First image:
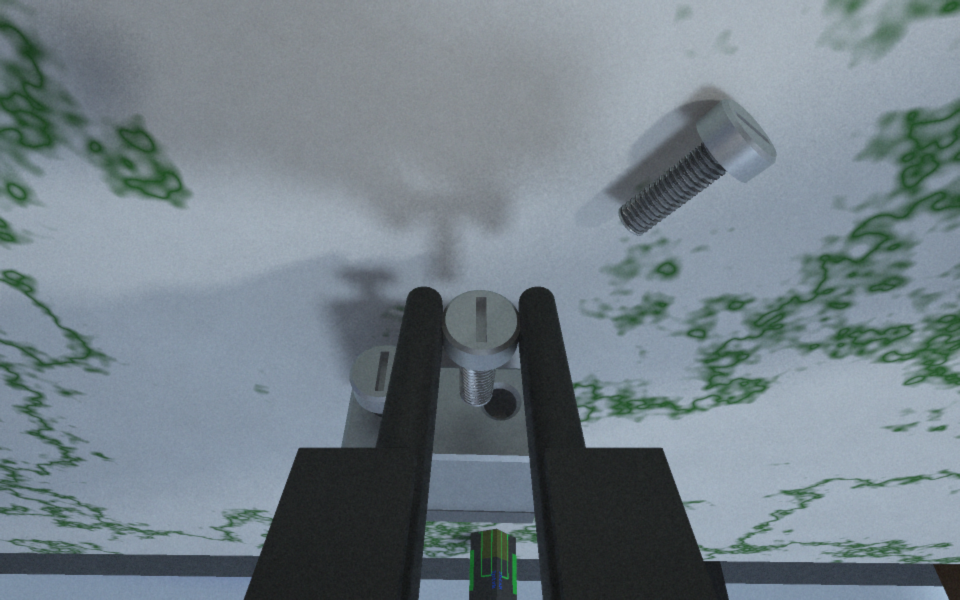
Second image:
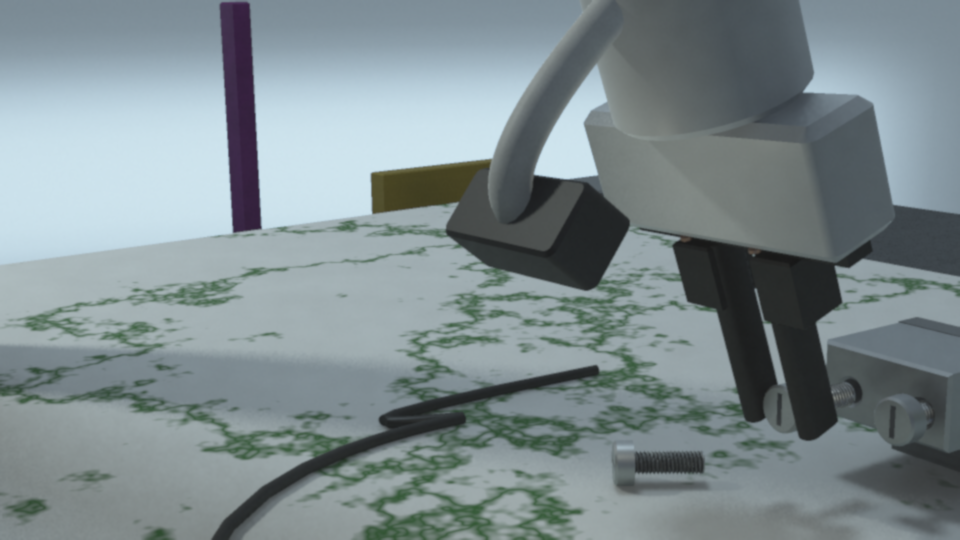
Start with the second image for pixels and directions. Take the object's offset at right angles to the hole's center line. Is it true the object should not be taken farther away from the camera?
No

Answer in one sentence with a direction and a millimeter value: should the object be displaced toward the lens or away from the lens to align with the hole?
It should be displaced 8.1 mm away from the lens.

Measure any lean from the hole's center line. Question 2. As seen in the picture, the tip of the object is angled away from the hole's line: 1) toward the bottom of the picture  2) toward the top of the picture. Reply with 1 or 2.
1

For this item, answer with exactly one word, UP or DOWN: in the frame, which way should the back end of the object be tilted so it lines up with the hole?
DOWN

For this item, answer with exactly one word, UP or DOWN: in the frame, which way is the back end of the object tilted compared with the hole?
UP
